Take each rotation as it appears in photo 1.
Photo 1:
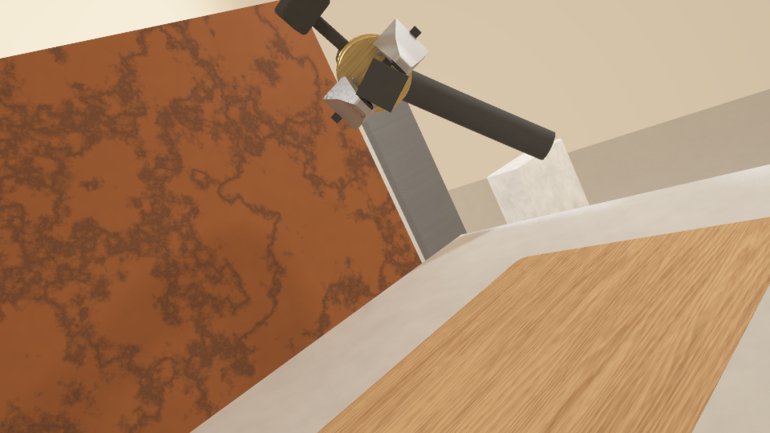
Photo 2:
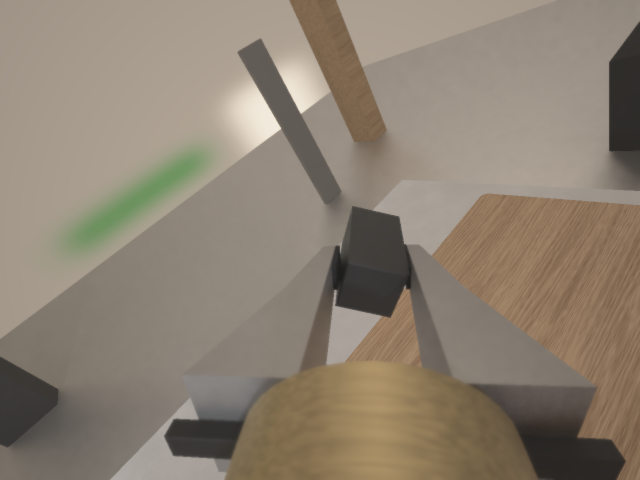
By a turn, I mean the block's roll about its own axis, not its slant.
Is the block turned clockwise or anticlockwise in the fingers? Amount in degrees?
17° anticlockwise
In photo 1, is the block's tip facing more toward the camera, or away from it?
Toward
